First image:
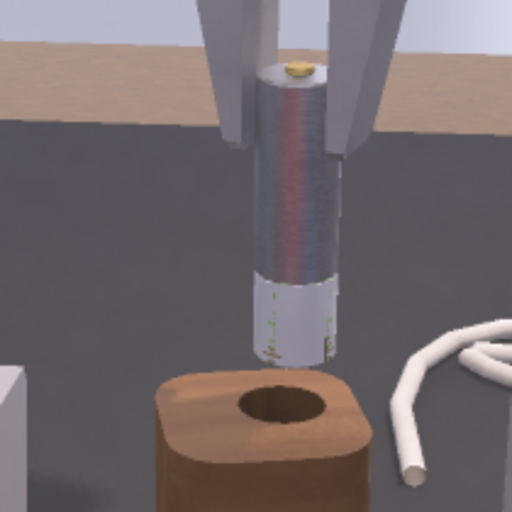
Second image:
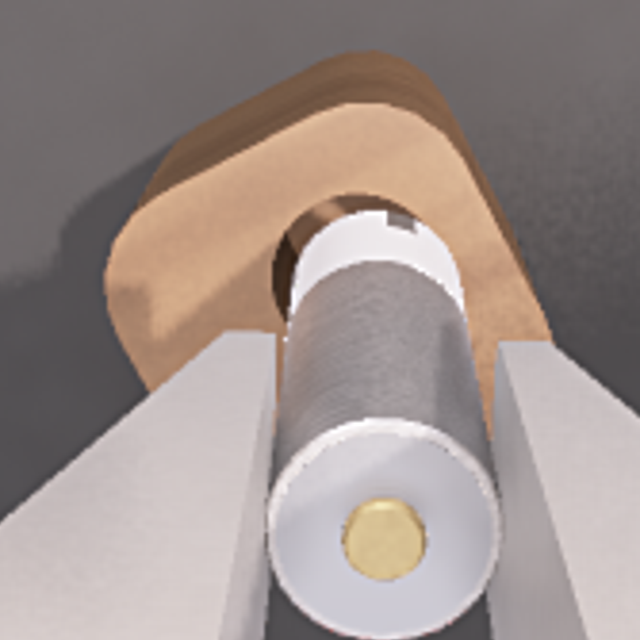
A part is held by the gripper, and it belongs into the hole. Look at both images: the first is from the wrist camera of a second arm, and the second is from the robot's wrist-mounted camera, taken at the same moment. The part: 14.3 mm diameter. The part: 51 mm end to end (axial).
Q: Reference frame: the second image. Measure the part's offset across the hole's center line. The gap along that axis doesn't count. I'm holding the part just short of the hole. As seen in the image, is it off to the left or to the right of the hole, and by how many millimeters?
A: To the right, 1.6 mm

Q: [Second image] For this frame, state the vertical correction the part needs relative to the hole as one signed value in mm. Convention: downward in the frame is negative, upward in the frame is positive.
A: -1.4 mm

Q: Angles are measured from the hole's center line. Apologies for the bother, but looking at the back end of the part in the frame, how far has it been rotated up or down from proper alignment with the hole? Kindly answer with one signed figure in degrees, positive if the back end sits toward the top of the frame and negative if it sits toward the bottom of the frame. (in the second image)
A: -2.4°

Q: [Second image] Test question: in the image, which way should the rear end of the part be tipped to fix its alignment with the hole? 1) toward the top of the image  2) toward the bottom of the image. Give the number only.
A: 1
